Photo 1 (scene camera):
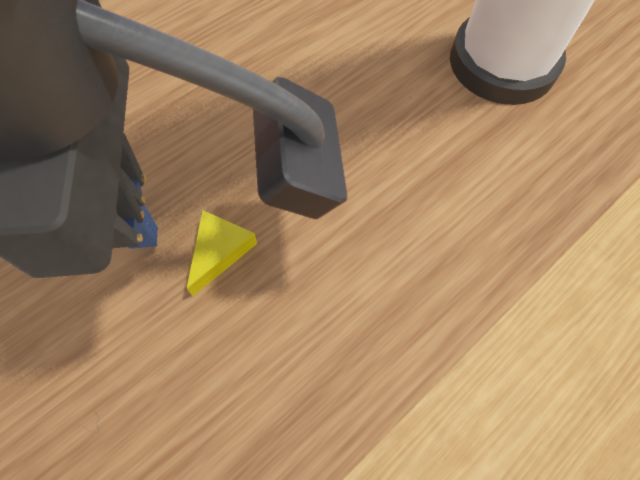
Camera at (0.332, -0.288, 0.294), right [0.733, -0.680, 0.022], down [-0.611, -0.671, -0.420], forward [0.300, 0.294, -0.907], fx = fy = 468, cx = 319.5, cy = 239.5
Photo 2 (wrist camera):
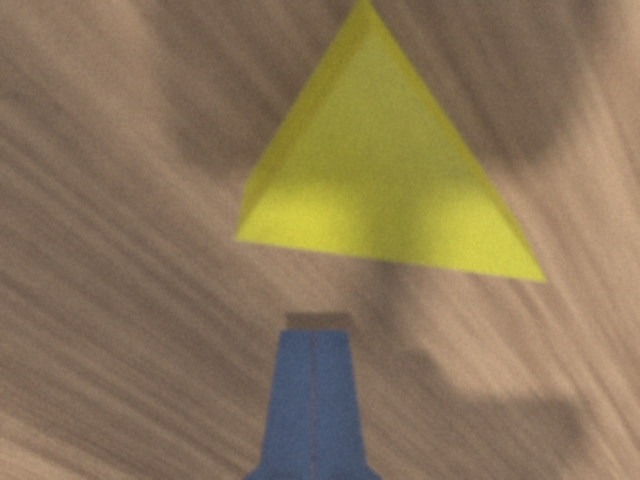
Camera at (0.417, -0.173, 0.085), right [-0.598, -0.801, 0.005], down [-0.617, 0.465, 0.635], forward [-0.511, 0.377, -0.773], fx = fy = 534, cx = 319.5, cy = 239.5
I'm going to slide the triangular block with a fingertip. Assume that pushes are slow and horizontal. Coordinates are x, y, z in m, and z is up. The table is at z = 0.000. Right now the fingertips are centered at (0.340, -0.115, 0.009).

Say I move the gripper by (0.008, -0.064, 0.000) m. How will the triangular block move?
It slides, and turns counterclockwise by about 35° (seen from above).

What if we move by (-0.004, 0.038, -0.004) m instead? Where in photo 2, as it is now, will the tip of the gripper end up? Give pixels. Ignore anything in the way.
(205, 406)

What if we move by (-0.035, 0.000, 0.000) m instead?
(395, 425)
